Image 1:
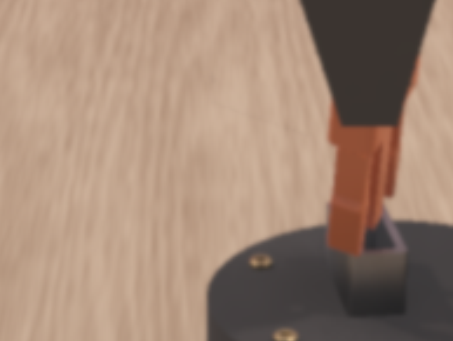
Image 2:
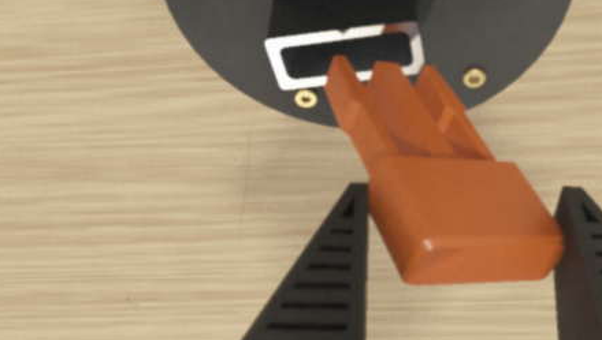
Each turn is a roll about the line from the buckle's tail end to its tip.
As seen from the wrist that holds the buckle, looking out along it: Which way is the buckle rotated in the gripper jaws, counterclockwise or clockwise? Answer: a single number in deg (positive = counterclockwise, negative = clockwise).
-20

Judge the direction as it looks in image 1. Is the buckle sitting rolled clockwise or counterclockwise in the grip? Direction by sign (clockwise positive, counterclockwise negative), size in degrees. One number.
+20

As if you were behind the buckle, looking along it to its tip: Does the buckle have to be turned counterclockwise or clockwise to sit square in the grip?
Counterclockwise

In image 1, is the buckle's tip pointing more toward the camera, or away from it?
Away
